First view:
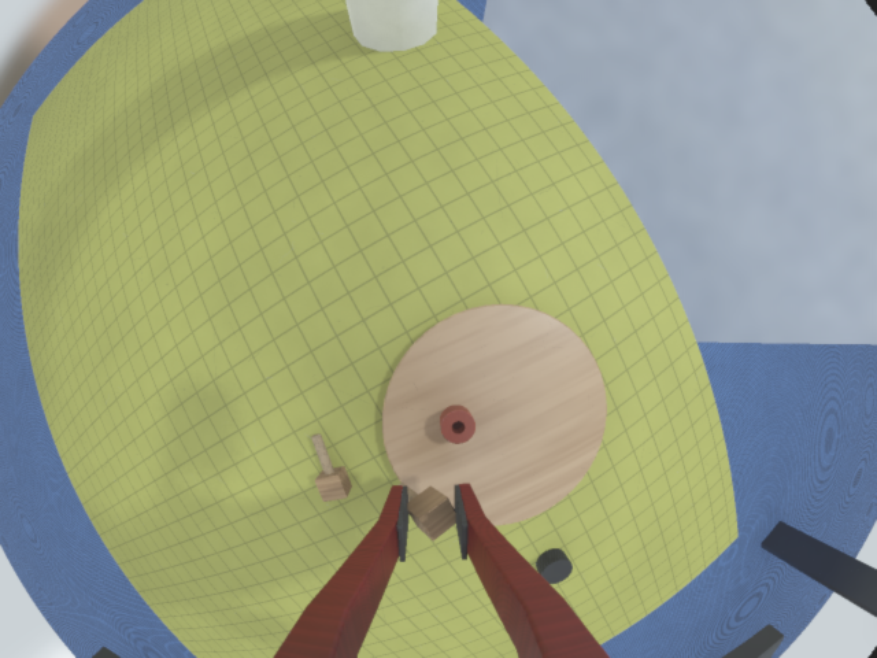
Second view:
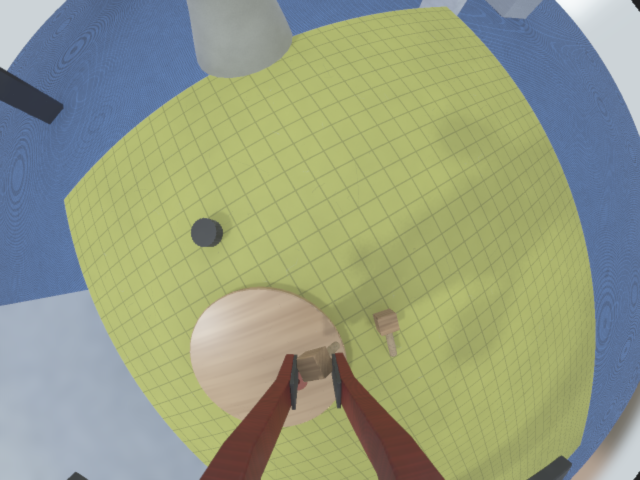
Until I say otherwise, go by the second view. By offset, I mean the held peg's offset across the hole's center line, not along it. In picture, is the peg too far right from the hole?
Yes

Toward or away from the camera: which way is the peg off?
Toward the camera

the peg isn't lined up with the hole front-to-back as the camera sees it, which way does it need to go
back, away from the camera

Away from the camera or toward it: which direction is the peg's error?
Toward the camera.

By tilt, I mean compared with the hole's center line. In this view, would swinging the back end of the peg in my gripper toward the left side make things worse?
Yes
